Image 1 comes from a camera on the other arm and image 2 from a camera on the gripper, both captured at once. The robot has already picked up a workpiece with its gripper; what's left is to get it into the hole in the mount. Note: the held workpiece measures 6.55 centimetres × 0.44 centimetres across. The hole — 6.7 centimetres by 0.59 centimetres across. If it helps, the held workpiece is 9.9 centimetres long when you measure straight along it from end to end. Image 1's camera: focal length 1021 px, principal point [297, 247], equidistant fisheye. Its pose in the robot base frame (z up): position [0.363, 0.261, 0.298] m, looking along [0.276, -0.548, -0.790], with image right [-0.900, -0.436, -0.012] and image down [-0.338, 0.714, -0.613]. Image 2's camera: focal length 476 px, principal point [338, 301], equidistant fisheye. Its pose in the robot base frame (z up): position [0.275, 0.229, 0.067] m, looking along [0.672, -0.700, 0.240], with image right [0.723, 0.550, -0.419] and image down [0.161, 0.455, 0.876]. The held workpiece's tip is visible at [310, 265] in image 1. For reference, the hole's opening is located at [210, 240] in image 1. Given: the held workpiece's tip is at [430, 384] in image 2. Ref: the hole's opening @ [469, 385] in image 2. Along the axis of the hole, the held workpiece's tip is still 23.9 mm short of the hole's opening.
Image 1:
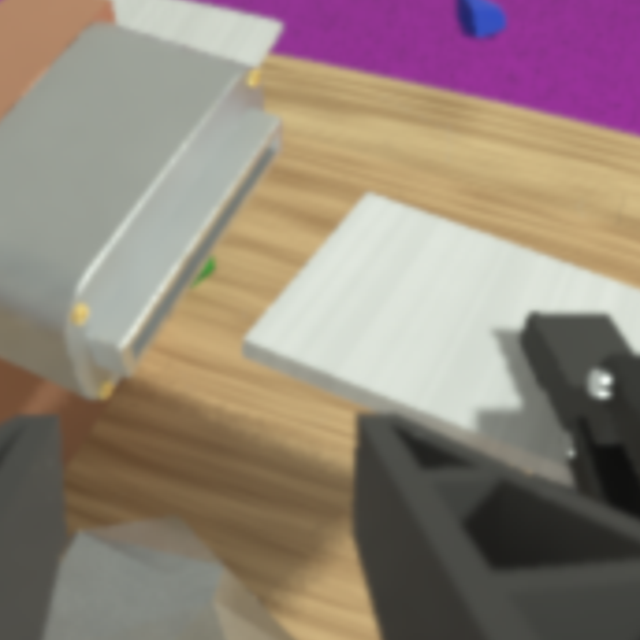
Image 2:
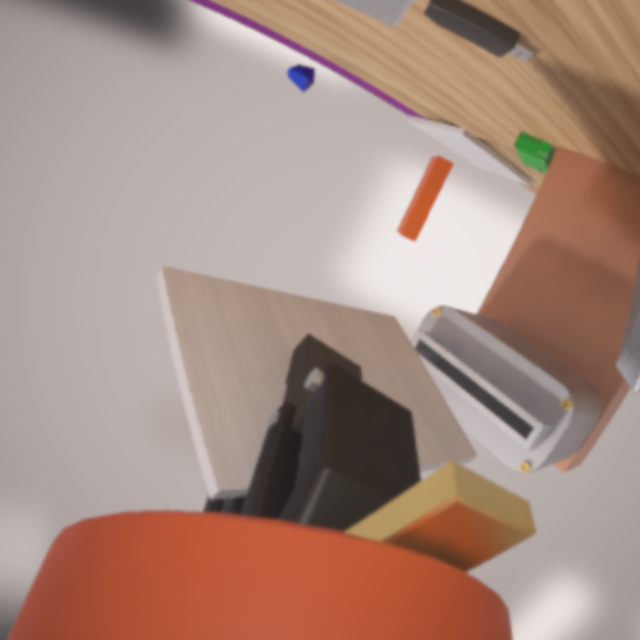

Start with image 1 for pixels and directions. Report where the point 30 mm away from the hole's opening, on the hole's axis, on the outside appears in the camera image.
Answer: [332, 286]
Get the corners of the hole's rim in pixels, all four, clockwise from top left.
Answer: [276, 133], [277, 150], [135, 361], [131, 346]
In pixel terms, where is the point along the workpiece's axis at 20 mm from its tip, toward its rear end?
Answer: [396, 297]
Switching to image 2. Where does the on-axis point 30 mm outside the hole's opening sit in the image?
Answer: [426, 384]
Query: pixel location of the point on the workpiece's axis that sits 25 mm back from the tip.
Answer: [387, 382]
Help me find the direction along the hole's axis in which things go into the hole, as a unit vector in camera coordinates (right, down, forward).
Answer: [0.72, 0.16, 0.67]
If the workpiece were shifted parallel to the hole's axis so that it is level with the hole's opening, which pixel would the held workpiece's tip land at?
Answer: [463, 386]
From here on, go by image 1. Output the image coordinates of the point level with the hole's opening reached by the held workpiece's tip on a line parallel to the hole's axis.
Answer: [214, 228]
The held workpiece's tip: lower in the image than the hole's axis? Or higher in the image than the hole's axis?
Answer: higher
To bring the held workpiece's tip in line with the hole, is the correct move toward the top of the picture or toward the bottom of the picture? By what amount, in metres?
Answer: 0.003 m down
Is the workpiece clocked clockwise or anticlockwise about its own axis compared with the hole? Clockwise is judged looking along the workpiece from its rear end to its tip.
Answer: clockwise
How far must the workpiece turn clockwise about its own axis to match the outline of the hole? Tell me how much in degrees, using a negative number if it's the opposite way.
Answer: -19
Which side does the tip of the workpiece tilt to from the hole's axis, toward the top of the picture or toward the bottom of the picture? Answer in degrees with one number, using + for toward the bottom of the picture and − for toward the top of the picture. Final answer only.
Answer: 0
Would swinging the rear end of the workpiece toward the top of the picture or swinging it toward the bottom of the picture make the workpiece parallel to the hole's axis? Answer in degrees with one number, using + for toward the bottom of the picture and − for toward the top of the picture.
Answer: 0
